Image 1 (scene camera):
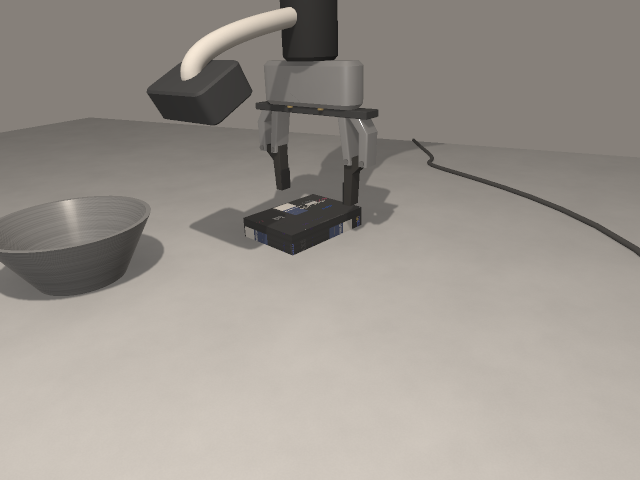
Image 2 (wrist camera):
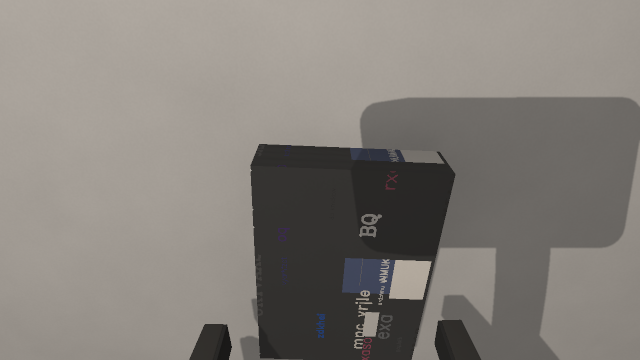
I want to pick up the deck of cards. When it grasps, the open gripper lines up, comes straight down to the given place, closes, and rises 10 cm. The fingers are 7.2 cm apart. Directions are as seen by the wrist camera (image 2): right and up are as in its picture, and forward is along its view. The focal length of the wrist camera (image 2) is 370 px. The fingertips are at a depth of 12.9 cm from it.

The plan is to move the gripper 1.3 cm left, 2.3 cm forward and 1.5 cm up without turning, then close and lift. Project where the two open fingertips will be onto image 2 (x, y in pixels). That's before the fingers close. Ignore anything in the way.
[210, 275] and [385, 271]

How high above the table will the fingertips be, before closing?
0.4 cm

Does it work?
No
